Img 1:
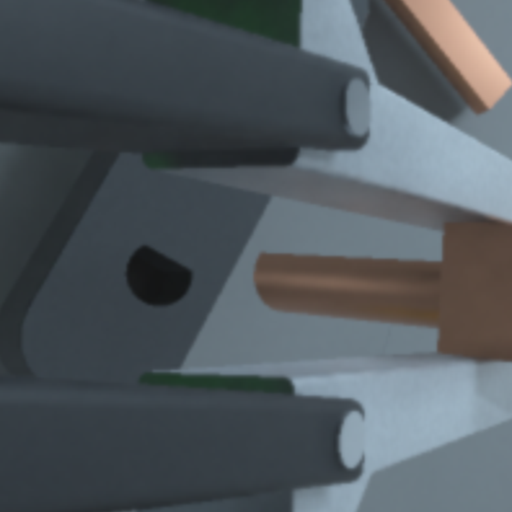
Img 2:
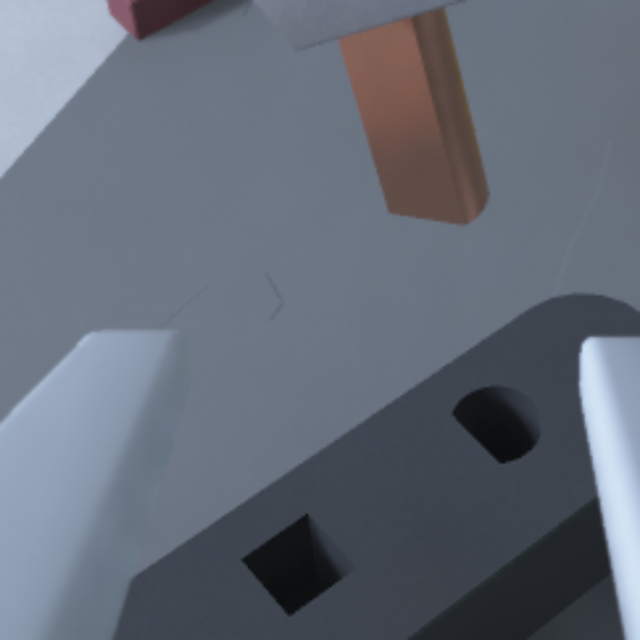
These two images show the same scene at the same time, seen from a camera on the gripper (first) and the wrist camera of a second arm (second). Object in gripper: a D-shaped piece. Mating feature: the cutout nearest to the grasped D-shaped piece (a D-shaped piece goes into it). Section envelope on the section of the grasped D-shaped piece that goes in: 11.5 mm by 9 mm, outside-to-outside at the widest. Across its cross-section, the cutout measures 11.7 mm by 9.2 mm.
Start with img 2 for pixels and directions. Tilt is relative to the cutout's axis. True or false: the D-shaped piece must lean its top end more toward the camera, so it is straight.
True

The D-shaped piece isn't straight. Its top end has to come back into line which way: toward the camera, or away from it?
toward

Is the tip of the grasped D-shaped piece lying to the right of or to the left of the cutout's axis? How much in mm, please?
left, 6 mm

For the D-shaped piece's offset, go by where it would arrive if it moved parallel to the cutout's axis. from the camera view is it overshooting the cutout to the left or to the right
to the left

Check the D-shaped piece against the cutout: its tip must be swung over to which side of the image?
Left

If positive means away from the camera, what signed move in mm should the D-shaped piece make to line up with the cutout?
-4 mm

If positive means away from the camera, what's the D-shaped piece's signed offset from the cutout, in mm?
+4 mm

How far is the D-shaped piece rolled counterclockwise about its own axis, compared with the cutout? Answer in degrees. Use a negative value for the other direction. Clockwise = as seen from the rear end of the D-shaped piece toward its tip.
27

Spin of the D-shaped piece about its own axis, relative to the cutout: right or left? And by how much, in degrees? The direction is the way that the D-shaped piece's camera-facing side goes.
right, 27 degrees
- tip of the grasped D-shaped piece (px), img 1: (286, 275)
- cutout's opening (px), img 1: (159, 274)
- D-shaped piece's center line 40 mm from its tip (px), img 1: (467, 287)
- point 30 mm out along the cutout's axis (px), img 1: (218, 270)
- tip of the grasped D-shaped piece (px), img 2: (438, 199)
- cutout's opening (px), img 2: (496, 424)
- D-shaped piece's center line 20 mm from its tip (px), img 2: (400, 58)
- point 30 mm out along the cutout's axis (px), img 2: (496, 275)
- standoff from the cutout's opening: 39 mm
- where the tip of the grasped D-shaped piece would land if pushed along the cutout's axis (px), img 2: (445, 402)
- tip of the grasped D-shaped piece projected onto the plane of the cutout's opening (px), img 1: (200, 278)
